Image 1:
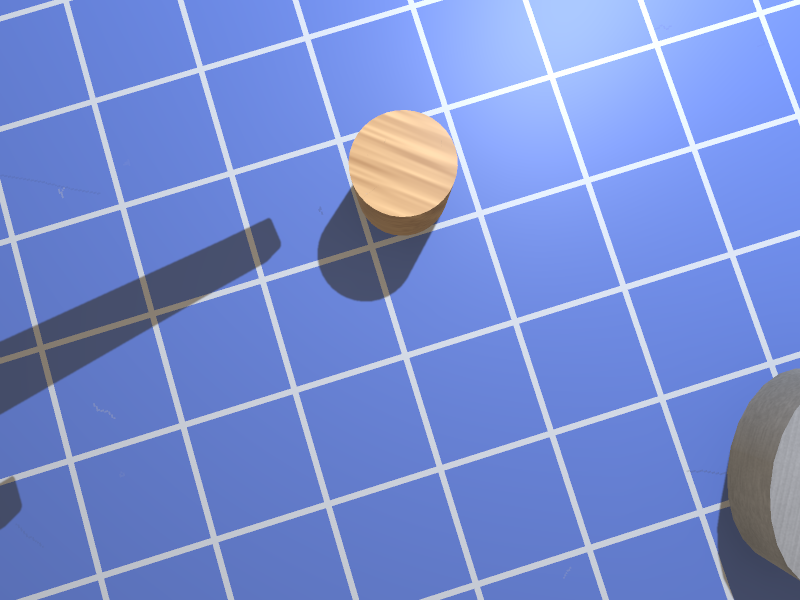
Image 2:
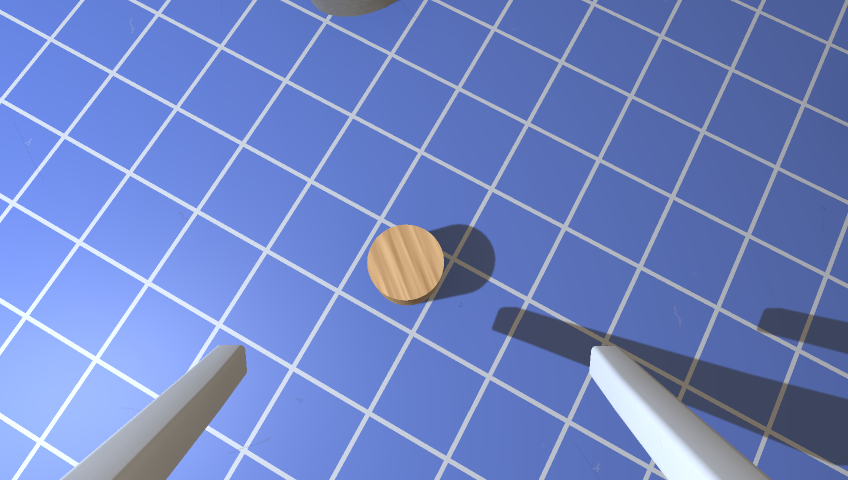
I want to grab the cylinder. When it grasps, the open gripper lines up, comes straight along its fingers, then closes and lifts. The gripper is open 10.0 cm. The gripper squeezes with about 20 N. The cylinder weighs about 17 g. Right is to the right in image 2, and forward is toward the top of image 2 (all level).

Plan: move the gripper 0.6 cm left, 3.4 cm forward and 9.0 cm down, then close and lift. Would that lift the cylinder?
Yes

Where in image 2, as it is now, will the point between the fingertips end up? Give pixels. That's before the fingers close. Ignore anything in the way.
[405, 282]

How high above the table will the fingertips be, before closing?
1.1 cm
